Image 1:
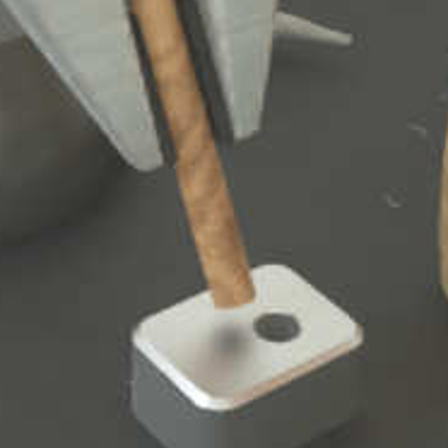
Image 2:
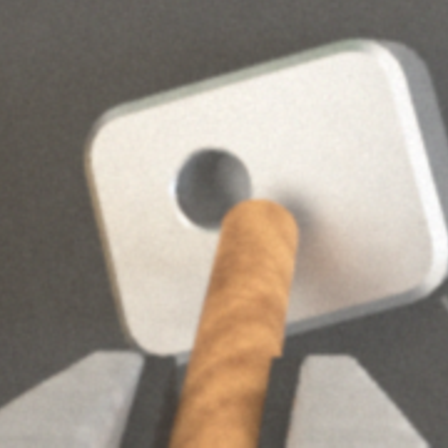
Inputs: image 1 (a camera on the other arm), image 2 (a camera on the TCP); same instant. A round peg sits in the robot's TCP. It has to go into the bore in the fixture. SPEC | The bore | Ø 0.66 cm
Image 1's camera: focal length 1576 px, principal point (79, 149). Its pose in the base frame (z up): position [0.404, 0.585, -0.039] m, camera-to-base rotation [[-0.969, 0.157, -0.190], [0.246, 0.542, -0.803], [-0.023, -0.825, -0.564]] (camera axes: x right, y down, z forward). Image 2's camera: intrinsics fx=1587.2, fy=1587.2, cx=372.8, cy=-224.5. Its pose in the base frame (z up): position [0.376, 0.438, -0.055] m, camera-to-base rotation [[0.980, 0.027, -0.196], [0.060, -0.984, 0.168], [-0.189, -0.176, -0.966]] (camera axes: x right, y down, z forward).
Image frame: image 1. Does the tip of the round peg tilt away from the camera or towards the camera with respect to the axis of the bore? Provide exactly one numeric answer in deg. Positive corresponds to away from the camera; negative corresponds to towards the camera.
-18
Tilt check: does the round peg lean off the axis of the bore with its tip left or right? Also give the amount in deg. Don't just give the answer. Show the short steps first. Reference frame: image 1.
Tip at (235, 300)
30 mm back along its center line: (179, 102)
If it were straight, that would be at (242, 124)
The difference has a component of 66.8 px left
At about 7.44 px/mm, that's 66.8 / 7.44 = 9.0 mm
Its rear end leans asin(9.0 / 30) = 17° that way, so its tip points right
=> 17° right
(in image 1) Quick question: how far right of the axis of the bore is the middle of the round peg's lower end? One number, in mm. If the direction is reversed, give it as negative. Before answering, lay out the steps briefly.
Tip at (235, 300), bore at (277, 326)
Gap along the axis ≈ 3.8 mm
Pushed straight in, it lands at (234, 320)
Its miss has a component of 42.9 px left
Scale that way ≈ 7.02 px/mm
Offset = 42.9 / 7.02 = 6.1 mm
=> -6.1
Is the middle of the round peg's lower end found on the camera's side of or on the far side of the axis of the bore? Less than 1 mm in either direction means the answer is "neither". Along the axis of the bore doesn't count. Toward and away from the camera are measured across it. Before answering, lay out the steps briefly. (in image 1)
Image 1: tip at (235, 300), bore at (277, 326)
Image 2: tip at (259, 234), bore at (210, 189)
Let g be the gap along the axis, d the offset away from image 1's camera, and s the offset to the right in image 1
s ≈ -6.1 mm
In image 1 it looks 3.2 mm out along the axis: 0.76 g + 0.65 d + 0.01 s = 3.2
In image 2 it looks 4.3 mm across the axis (down is positive): 0.77 d - 0.64 s = 4.3
Solving: g = 3.9 mm, d = 0.5 mm
=> neither
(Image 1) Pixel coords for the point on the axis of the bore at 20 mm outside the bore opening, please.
(284, 213)
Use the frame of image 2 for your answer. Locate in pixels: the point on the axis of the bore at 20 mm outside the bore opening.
(131, 210)
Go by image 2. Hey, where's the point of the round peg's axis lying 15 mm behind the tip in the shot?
(238, 340)
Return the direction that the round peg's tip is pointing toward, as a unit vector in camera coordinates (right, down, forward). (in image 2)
[0.03, -0.23, 0.97]
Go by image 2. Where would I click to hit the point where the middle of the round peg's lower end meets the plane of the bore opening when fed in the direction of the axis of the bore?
(271, 229)
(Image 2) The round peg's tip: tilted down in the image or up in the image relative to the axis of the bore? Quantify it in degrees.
25° up
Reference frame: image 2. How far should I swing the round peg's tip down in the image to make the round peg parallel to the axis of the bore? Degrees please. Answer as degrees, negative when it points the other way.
25
